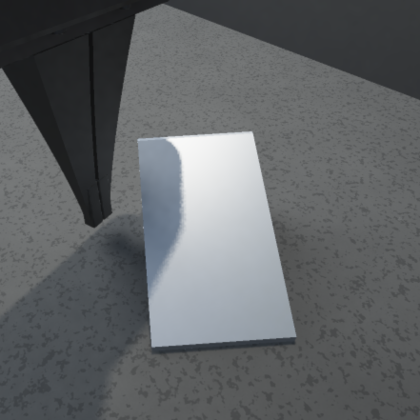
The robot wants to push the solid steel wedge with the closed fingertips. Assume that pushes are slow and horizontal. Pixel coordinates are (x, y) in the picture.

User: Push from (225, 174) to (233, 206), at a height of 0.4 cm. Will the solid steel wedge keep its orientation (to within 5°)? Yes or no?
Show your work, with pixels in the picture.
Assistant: In the picture, it goes mostly down.
The center of mass is at (202, 221). Projected to the push's height, it's at (200, 236).
The push's line passes right of the center of mass.
Pushing down, right of the center of mass, turns it clockwise.
Answer: No
